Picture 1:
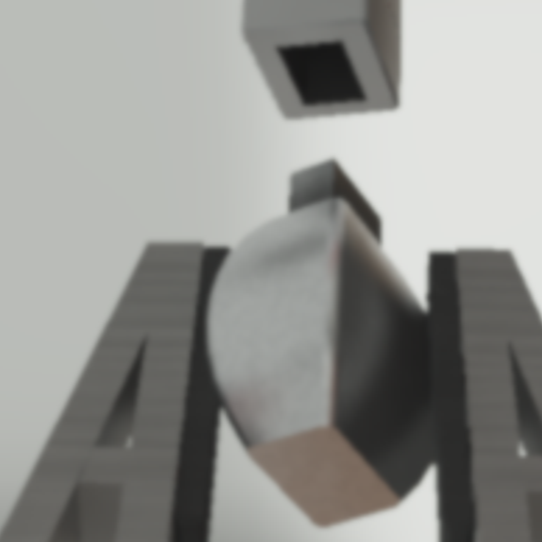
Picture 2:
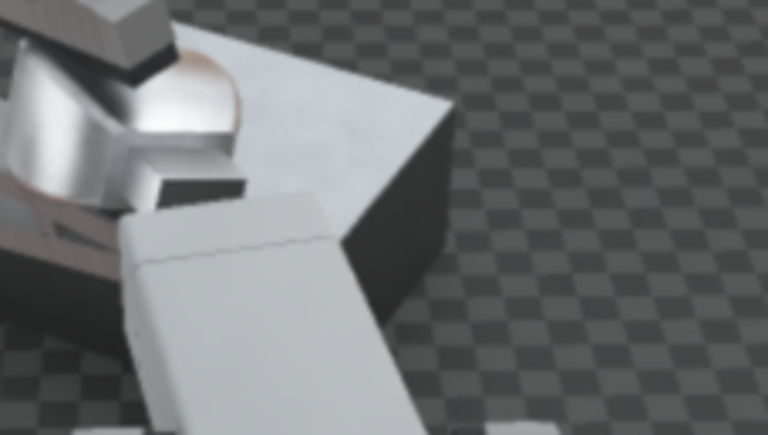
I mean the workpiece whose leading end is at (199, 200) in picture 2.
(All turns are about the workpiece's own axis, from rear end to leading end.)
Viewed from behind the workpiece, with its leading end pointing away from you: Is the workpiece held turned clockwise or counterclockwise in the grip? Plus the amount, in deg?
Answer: counterclockwise, 29.8°
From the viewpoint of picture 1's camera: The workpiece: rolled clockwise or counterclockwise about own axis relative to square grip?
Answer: counterclockwise
